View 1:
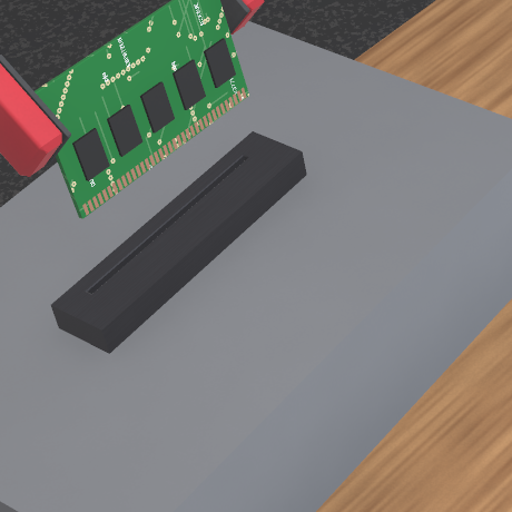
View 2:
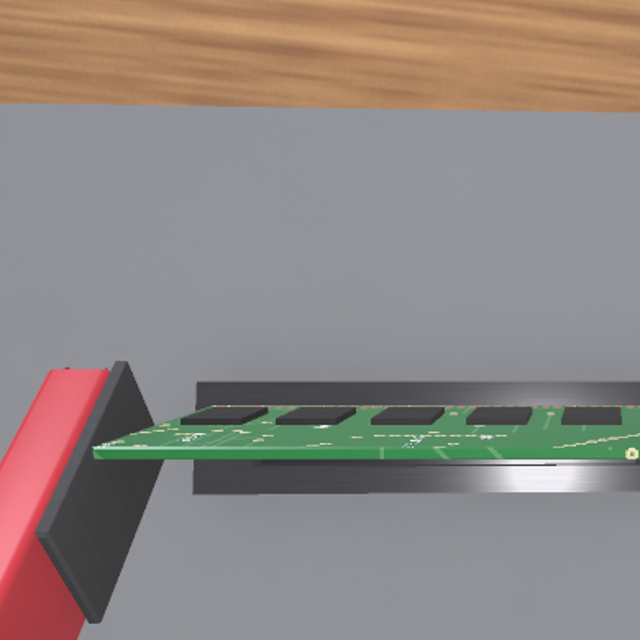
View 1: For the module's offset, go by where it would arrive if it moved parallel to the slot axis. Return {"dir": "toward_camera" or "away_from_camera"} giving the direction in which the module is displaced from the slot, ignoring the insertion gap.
{"dir": "toward_camera"}
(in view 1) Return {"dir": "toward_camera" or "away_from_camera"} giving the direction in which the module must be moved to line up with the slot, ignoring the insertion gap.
{"dir": "away_from_camera"}
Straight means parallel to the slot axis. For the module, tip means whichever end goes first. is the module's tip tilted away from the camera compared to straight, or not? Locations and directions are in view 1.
no
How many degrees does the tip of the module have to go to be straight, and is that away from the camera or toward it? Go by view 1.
10.7°, away from the camera
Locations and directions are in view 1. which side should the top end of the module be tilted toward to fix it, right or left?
right
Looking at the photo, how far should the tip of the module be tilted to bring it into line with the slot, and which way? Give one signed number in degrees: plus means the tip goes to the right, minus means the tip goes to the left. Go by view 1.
-3.6°
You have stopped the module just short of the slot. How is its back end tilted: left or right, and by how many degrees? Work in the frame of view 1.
Left, 3.6°
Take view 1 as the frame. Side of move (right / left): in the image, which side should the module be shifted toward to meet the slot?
Left
